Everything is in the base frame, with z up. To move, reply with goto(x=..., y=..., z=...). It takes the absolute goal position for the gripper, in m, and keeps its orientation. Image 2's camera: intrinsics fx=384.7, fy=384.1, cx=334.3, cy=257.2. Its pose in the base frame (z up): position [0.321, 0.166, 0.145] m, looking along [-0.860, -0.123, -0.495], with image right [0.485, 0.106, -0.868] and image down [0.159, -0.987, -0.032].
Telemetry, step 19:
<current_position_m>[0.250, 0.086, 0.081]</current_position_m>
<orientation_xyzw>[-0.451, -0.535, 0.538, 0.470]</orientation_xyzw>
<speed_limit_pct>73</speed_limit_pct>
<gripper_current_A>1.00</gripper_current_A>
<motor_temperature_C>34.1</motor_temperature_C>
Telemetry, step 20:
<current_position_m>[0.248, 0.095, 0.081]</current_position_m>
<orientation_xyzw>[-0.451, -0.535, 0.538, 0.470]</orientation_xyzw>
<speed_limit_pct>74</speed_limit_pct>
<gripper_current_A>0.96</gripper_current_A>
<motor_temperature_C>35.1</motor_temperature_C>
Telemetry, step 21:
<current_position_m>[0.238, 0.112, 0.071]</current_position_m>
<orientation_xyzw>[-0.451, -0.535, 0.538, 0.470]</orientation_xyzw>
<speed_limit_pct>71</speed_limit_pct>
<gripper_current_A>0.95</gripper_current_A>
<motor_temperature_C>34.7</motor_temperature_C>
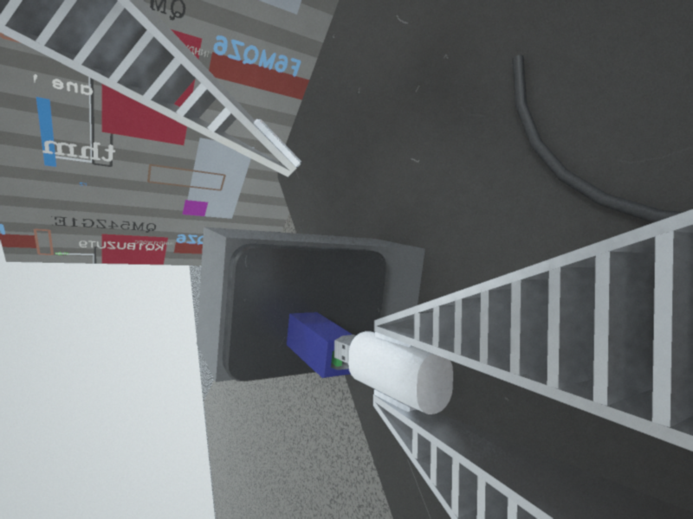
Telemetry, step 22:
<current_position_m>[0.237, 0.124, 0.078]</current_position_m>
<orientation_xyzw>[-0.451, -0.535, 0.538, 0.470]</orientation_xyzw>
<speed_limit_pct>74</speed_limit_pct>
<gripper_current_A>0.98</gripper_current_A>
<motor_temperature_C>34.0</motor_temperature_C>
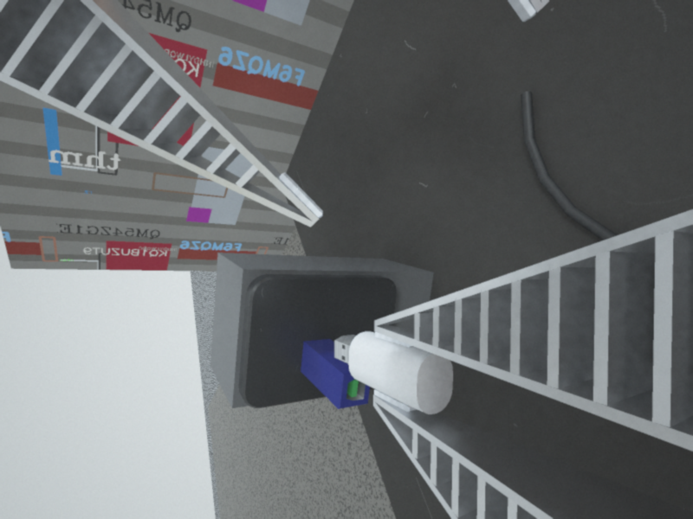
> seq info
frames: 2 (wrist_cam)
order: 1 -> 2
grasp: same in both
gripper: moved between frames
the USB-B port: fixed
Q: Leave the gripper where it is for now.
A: goto(x=0.237, y=0.124, z=0.078)
